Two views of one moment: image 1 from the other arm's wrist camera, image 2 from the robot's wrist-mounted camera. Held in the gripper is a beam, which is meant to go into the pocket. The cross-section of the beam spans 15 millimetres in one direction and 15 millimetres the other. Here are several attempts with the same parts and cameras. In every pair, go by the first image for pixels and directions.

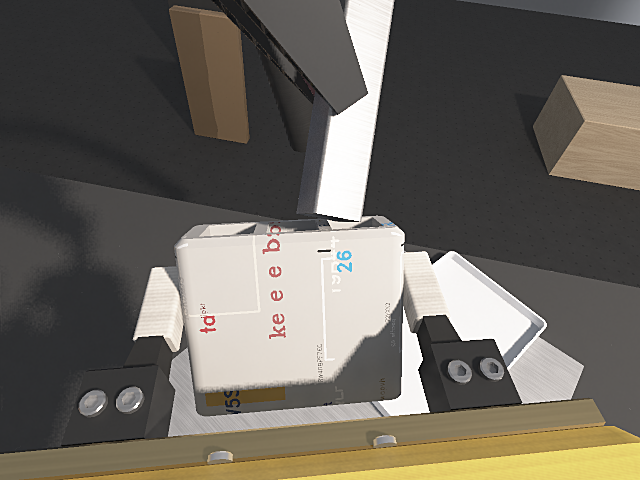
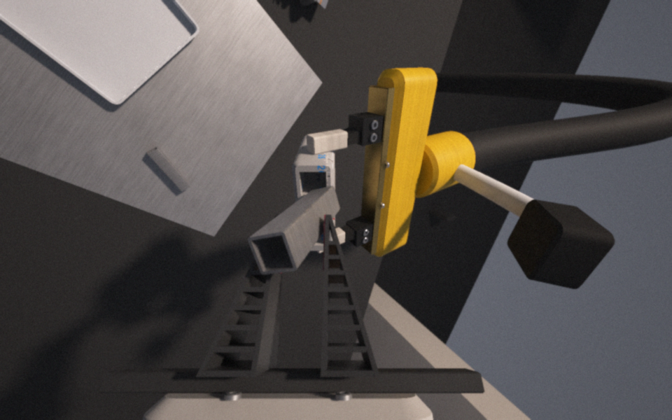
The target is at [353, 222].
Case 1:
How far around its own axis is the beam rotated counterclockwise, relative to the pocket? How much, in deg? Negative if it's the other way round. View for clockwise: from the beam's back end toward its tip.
17.5
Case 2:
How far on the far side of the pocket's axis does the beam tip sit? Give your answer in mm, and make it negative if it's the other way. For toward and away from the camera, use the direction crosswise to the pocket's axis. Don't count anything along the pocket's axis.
-8.0
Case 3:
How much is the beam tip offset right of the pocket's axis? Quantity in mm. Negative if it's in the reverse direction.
-7.8
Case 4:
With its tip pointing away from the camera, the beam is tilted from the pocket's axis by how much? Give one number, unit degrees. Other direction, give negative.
-15.9
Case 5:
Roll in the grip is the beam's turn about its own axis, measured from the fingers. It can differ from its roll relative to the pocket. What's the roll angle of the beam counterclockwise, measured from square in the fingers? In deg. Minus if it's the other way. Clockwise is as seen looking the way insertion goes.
16.0

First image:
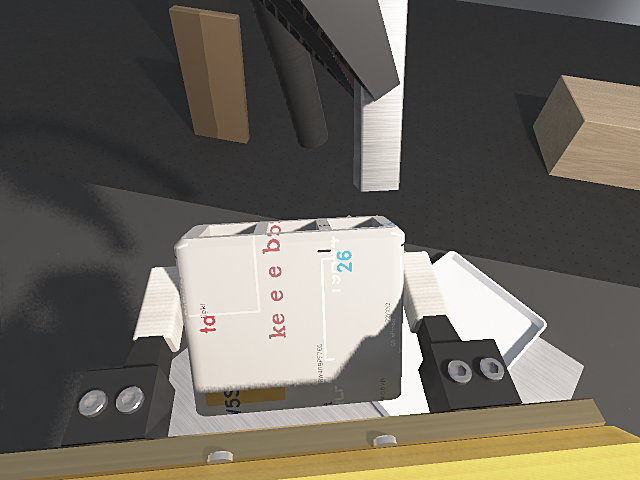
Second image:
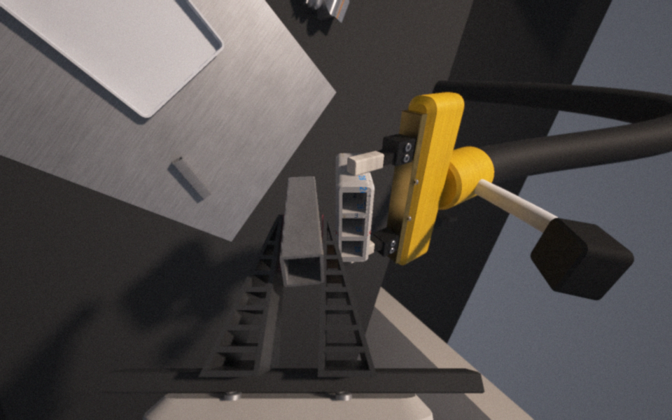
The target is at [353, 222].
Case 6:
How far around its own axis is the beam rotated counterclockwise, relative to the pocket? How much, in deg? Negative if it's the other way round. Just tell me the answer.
0.0
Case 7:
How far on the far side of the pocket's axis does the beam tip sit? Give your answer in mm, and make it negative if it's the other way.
33.4
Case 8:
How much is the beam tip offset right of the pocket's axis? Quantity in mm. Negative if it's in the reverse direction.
7.6
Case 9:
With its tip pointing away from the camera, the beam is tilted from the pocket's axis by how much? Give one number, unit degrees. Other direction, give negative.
6.6
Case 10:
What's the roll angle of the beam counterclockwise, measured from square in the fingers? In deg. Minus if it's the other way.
0.0

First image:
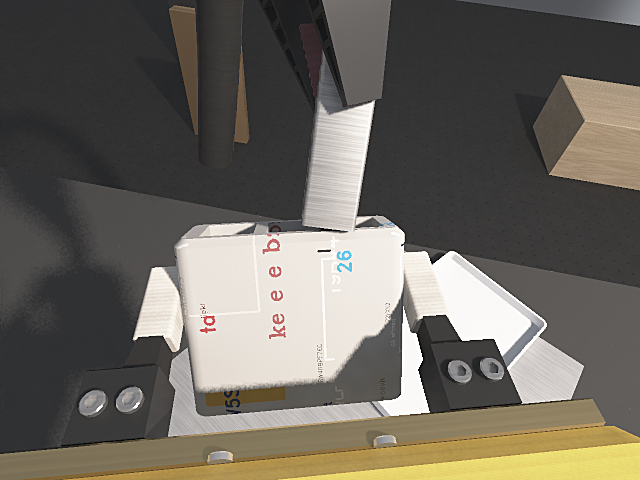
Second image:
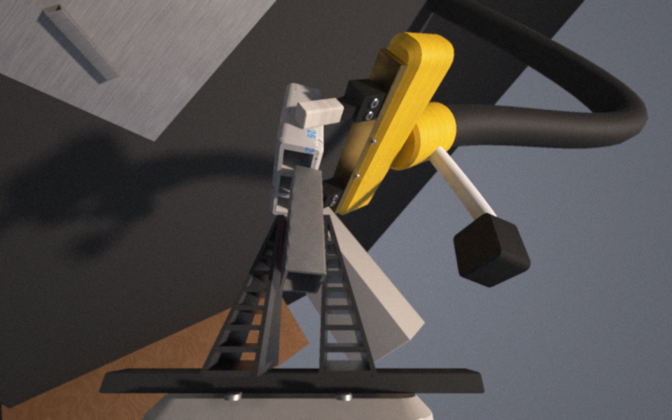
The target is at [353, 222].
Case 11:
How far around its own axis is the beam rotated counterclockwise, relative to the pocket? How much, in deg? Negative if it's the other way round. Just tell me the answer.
-2.4
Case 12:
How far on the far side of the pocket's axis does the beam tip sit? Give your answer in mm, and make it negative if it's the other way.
-7.5
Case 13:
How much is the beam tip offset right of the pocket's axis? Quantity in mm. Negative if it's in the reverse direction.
-8.2
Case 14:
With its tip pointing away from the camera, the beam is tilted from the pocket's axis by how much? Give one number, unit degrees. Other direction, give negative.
-1.5
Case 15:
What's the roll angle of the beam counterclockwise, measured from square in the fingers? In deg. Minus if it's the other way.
-17.1

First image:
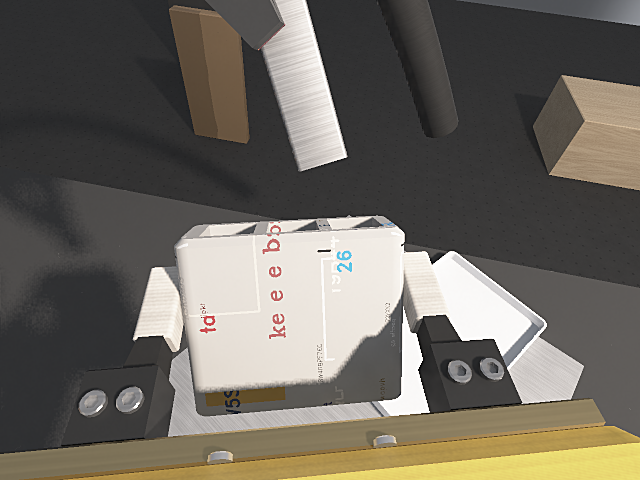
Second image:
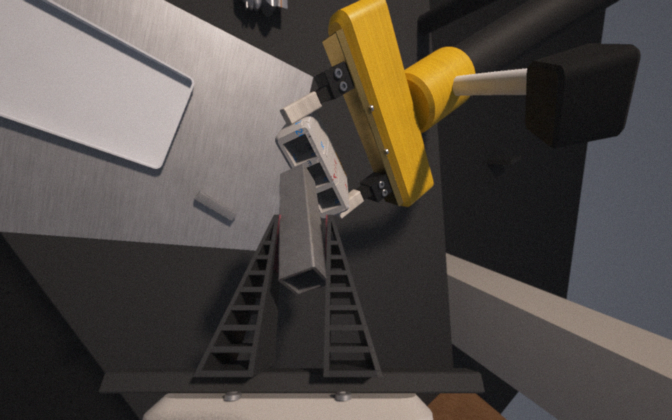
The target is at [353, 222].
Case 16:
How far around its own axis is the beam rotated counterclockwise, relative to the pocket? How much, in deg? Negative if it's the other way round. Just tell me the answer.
-0.8
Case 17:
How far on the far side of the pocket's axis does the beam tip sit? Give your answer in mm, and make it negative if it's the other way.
2.5
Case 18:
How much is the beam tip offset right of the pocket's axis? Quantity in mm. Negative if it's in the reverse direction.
-9.6
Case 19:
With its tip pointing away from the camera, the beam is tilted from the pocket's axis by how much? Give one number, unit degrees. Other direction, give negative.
5.1
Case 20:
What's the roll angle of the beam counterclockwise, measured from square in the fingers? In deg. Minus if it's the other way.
22.3

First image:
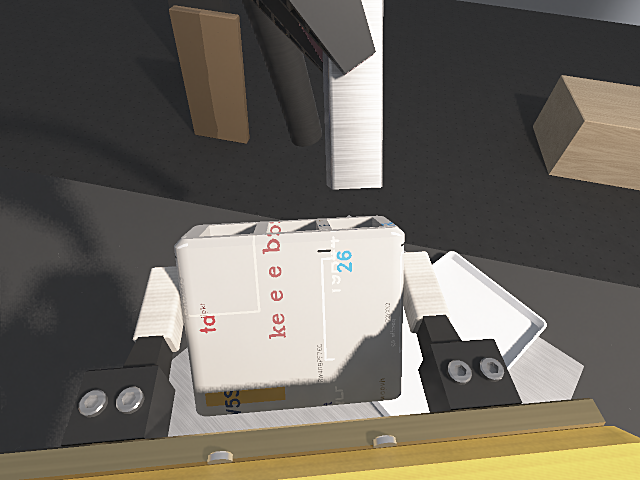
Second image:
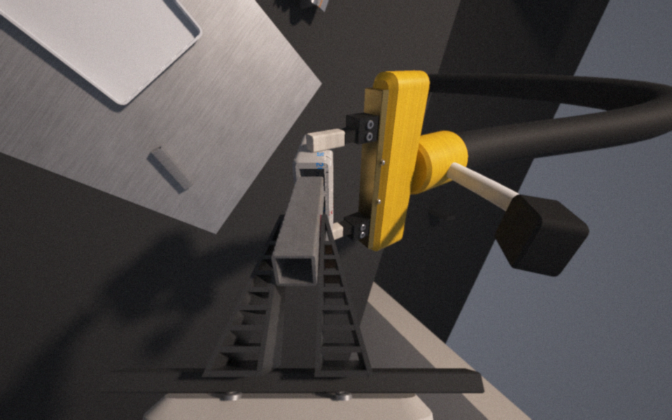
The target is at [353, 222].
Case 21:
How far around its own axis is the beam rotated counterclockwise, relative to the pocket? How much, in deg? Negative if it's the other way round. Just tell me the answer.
0.0
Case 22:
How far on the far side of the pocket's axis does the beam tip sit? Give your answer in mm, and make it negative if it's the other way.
0.0
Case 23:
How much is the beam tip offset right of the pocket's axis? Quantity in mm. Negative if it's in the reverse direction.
0.0
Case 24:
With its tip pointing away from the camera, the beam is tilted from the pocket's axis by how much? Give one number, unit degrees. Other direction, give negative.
0.0
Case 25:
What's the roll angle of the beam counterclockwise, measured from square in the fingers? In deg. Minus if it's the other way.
0.0
